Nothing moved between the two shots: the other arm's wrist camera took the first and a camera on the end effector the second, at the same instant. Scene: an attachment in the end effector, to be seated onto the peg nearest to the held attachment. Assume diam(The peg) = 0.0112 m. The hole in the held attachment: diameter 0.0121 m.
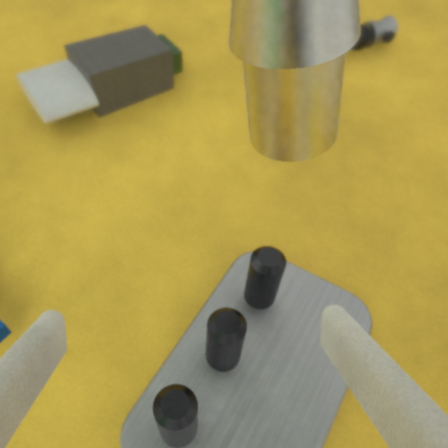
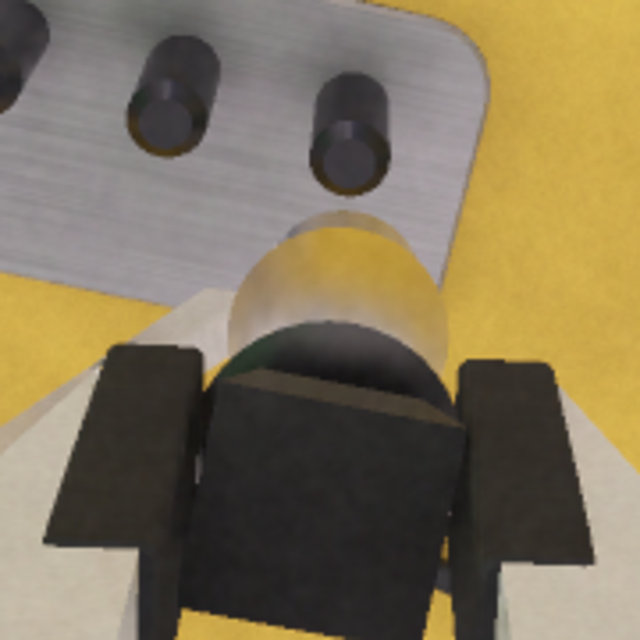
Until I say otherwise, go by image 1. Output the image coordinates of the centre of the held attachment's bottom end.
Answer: [292, 134]
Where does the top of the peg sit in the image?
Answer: [269, 256]
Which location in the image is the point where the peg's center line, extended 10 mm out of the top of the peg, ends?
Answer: [274, 237]
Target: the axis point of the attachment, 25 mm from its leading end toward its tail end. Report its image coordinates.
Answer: [292, 11]
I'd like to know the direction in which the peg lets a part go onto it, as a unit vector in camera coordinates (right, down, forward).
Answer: [-0.03, 0.57, 0.82]
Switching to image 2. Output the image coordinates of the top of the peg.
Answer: [349, 163]
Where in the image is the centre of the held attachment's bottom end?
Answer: [342, 290]
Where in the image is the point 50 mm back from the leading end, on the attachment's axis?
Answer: [330, 419]
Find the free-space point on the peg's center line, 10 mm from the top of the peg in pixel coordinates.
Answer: [348, 189]
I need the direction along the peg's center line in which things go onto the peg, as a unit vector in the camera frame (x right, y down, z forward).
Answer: [-0.04, -0.25, 0.97]
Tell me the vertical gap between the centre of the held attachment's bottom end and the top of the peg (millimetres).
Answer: 46 mm
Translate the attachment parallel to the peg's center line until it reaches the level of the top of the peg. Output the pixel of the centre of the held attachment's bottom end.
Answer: [349, 152]
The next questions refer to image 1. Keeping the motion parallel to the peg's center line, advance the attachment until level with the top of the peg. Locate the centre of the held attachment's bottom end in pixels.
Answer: [264, 255]
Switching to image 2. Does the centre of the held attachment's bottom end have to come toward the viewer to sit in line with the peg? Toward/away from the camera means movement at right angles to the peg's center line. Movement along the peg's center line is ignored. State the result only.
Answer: no
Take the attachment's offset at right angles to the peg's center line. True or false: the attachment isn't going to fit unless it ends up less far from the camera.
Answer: False
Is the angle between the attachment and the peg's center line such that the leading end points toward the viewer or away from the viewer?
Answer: away
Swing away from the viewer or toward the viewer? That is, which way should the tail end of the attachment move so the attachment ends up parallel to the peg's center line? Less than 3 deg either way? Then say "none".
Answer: away
